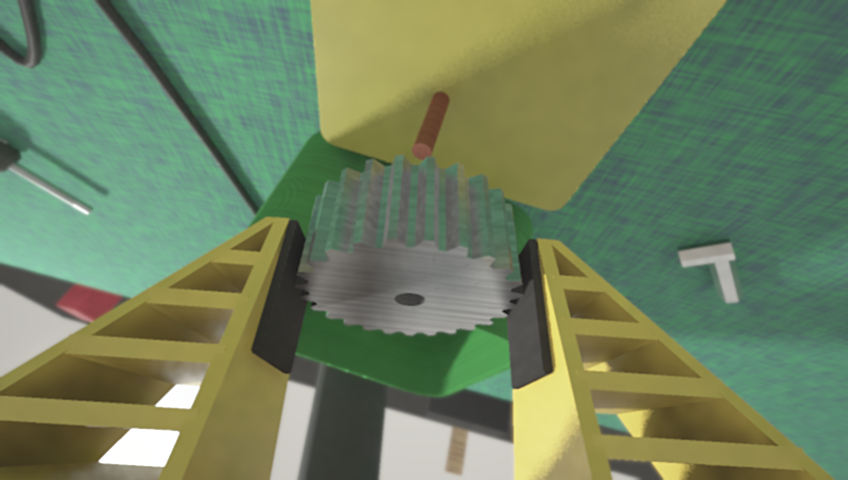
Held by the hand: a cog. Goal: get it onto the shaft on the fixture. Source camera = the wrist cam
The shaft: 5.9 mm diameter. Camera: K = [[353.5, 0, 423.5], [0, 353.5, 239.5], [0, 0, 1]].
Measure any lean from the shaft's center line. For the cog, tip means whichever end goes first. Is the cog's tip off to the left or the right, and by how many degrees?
The left, 12°
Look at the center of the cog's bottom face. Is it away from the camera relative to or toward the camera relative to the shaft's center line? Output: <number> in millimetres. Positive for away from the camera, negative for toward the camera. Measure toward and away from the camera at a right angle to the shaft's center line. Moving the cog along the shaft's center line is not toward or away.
-7
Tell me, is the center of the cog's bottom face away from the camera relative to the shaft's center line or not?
No
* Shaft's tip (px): (421, 151)
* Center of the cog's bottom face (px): (413, 227)
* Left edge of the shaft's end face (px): (412, 148)
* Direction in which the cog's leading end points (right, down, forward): [0.03, -0.84, 0.55]
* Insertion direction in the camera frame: [0.23, -0.78, 0.58]
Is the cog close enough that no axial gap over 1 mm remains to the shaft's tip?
No
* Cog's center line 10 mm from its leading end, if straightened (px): (401, 264)
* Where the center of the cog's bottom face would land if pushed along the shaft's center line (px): (442, 139)
